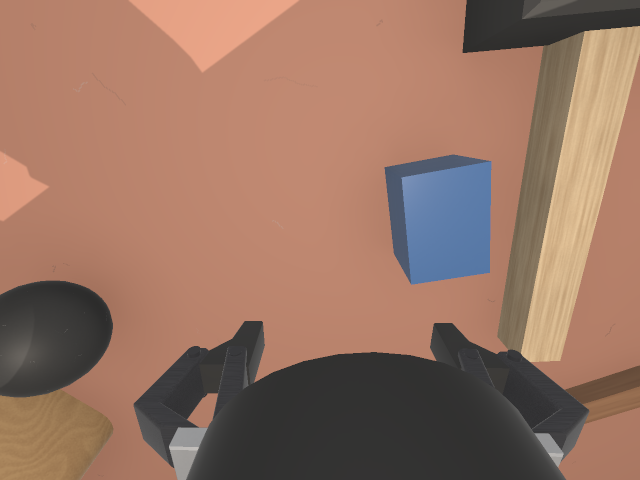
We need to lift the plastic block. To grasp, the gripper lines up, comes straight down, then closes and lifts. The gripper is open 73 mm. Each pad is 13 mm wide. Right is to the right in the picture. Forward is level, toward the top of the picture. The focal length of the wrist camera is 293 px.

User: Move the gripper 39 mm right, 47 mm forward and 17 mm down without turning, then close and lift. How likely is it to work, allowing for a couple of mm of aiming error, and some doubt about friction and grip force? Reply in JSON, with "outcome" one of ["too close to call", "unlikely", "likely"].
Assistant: {"outcome": "likely"}

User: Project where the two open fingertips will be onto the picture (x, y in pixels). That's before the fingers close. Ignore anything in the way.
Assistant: [354, 220] and [524, 220]

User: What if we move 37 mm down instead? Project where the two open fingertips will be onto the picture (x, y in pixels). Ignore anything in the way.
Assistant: [276, 291] and [409, 292]

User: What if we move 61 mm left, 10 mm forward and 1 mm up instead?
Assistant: [120, 313] and [290, 315]

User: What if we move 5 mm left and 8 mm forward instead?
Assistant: [250, 318] and [422, 319]

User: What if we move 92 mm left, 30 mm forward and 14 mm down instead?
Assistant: [63, 256] and [223, 257]
